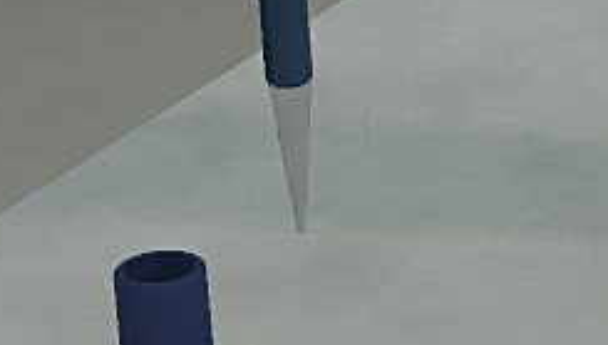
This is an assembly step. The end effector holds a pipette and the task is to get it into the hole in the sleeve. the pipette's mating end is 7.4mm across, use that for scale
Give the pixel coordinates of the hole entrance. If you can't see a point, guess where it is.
(159, 268)

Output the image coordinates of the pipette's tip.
(301, 232)

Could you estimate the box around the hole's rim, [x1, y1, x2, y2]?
[122, 253, 196, 283]

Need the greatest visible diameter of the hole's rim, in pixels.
74 px

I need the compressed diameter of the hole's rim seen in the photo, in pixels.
29 px

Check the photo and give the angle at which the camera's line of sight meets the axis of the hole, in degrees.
67°

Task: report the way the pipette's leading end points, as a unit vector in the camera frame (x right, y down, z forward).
[0.04, 0.95, 0.30]

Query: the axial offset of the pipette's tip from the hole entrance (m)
0.0068 m

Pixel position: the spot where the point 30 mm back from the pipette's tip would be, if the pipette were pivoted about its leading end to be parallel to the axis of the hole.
(288, 69)

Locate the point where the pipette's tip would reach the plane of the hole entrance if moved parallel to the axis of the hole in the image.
(304, 268)

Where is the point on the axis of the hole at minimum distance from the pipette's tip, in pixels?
(156, 231)

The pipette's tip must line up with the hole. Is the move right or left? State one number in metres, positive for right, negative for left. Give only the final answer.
-0.0248

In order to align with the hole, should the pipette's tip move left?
yes

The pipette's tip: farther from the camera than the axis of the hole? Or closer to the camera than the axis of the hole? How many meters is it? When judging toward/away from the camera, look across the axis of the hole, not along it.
closer, 0.0066 m

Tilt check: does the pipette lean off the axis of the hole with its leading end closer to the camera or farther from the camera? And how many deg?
0°
